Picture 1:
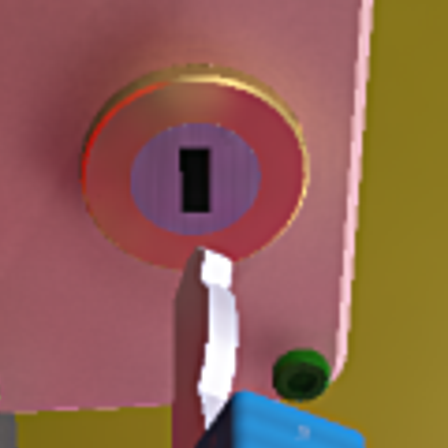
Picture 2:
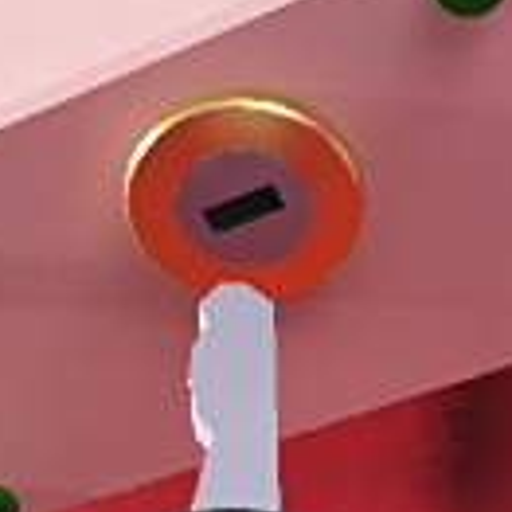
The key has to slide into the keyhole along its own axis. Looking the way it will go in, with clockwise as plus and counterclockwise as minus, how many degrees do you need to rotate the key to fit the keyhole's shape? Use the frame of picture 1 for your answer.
-27.3°
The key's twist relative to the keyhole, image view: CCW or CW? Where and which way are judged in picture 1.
CW
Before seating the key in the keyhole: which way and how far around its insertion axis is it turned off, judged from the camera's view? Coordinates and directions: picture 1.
clockwise 27.3°
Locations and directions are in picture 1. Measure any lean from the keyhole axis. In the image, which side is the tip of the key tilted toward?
Right
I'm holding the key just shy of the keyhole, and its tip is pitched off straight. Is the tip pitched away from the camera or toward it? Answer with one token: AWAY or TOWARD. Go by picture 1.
TOWARD
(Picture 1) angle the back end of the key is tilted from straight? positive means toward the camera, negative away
-3.1°
